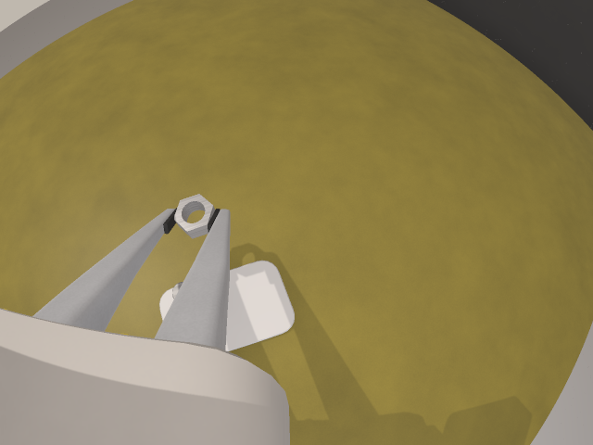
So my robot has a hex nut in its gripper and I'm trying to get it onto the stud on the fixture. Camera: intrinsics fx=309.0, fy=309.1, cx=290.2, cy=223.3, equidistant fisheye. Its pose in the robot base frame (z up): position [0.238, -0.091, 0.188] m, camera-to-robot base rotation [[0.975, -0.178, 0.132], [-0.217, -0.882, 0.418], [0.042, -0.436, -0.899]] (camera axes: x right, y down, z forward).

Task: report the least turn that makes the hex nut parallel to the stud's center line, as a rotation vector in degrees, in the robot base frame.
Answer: [0, 2, 0]
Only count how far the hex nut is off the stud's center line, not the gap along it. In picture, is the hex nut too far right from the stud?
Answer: Yes
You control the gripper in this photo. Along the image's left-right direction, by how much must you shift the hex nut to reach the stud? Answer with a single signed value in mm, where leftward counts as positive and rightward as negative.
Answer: +5 mm
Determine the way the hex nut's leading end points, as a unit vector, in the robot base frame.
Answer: [0.04, 0.00, -1.00]
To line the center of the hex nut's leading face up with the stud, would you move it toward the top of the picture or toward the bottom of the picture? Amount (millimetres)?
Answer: 39 mm down
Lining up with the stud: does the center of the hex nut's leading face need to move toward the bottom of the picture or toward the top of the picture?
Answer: Down
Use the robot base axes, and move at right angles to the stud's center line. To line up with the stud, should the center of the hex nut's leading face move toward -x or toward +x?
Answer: -x
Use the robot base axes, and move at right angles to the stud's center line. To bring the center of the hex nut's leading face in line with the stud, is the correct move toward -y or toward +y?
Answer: -y
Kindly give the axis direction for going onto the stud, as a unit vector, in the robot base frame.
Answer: [0.00, 0.00, -1.00]
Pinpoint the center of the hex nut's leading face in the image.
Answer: (198, 220)
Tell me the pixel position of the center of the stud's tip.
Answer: (182, 292)
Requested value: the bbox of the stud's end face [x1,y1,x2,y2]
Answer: [172, 281, 192, 303]
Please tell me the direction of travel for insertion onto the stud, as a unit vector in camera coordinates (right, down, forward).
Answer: [-0.04, 0.44, 0.90]
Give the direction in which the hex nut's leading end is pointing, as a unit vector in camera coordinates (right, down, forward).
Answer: [0.00, 0.43, 0.91]
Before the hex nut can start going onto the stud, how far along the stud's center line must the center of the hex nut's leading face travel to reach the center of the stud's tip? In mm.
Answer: 4 mm
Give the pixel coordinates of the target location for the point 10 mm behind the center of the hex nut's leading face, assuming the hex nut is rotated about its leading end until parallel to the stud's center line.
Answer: (193, 212)
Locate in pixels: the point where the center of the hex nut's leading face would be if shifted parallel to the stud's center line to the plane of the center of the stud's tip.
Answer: (199, 223)
